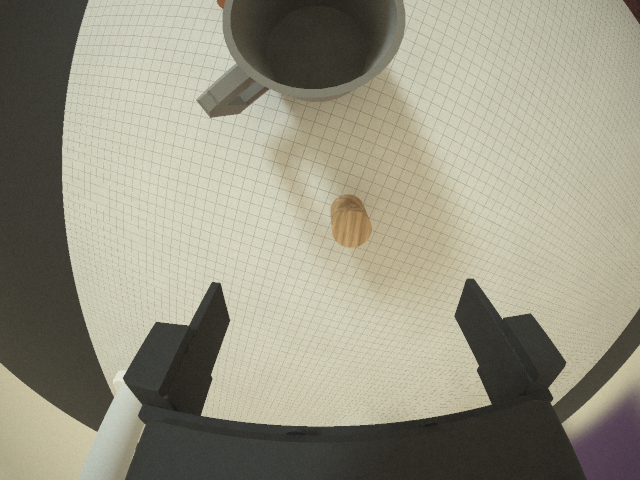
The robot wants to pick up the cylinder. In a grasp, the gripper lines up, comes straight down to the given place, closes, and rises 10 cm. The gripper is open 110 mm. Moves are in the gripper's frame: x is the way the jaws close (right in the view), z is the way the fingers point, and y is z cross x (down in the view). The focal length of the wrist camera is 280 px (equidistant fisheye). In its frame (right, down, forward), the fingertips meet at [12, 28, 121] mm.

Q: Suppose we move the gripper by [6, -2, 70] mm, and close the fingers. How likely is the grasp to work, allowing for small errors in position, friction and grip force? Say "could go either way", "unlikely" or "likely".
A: could go either way
